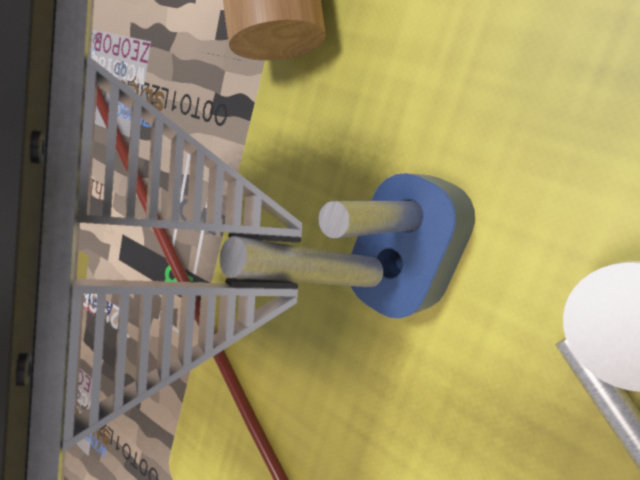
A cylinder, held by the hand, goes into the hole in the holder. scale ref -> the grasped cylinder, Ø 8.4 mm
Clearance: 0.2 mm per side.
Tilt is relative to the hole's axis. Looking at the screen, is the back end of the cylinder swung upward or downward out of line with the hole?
upward
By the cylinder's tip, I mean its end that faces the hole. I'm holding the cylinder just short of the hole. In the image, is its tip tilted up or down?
Down
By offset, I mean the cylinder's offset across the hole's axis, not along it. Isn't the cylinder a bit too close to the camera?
No
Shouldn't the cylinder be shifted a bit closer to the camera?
Yes
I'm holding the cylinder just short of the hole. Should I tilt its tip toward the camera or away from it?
Away from the camera.
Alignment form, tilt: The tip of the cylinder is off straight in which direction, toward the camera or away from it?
The tip is off straight by 2° toward the camera.
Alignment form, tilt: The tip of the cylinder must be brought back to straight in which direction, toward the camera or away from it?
The tip must be brought back 2° away from the camera.
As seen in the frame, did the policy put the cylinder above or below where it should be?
Below
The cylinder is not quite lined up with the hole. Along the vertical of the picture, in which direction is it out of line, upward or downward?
Downward
